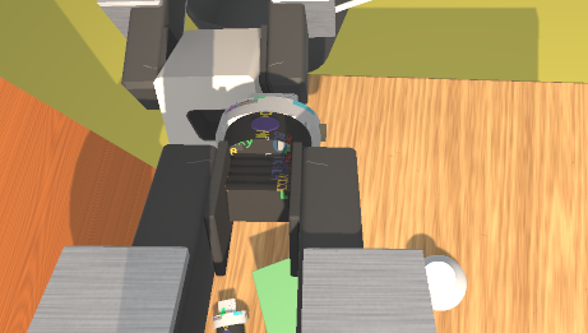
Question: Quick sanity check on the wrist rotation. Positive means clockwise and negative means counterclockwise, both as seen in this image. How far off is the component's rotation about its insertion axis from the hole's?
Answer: 4°
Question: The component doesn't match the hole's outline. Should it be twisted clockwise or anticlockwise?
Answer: anticlockwise
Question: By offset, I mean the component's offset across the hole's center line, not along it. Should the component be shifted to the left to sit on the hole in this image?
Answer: Yes
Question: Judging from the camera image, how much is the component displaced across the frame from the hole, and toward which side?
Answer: 17 mm toward the right
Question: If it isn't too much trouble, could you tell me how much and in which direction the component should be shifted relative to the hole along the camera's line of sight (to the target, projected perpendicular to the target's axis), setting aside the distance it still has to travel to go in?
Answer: 18 mm away from the camera
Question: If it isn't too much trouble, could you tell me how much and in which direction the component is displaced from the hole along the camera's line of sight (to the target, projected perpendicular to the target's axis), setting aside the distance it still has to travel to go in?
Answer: 18 mm toward the camera
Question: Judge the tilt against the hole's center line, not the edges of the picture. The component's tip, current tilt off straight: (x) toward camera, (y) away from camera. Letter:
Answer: y
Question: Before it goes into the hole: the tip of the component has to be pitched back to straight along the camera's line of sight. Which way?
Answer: Toward the lens
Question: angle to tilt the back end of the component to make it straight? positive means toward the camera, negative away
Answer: -3°
